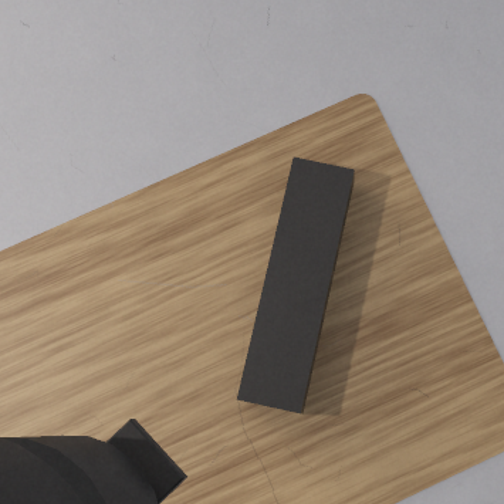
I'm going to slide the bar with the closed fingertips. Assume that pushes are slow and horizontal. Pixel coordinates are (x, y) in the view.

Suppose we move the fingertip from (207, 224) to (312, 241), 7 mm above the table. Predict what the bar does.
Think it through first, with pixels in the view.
In the view, it goes mostly right.
The center of mass is at (298, 286).
The push's line passes above the center of mass.
Pushing right, above the center of mass, turns it clockwise.
Answer: It slides, and turns clockwise by about 25° (seen from above).
